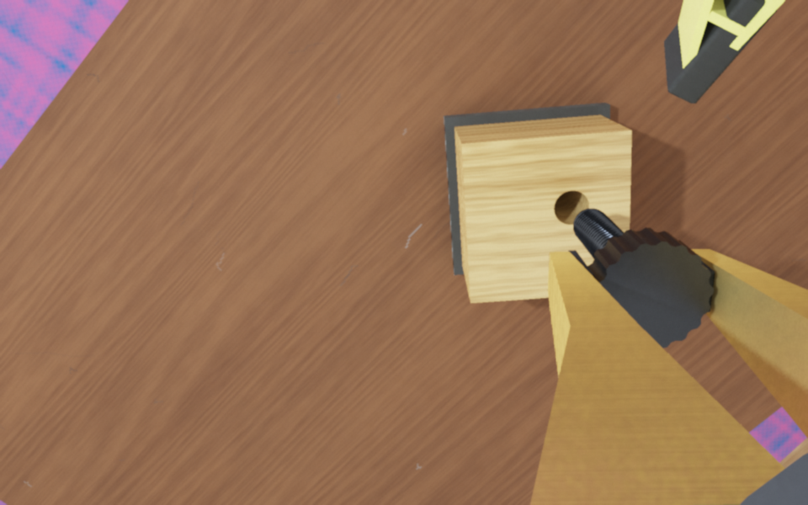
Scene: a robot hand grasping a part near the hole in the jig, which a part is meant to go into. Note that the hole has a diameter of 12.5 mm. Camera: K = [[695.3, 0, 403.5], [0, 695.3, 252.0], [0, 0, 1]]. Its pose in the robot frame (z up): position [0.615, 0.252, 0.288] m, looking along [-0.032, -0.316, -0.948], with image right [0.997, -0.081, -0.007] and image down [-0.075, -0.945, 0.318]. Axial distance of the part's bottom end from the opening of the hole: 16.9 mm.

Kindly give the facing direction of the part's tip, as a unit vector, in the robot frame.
[0.00, 0.00, -1.00]
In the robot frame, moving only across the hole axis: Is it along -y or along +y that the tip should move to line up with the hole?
+y
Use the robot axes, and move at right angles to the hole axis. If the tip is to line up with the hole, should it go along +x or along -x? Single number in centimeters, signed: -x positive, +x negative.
0.2
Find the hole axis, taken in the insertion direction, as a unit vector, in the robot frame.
[0.00, 0.00, -1.00]
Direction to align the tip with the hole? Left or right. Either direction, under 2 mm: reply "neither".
left
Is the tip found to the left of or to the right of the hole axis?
right
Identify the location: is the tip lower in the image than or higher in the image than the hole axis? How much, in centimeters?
0.1 cm lower
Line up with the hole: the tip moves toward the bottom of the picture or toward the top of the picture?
up
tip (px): (590, 224)
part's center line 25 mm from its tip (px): (610, 248)
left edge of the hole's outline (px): (554, 207)
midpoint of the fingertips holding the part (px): (625, 267)
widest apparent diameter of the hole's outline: 36 px
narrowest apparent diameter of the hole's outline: 33 px
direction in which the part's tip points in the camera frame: [0.01, -0.32, 0.95]
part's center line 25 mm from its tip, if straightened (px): (610, 248)
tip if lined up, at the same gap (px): (582, 220)
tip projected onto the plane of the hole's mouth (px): (578, 211)
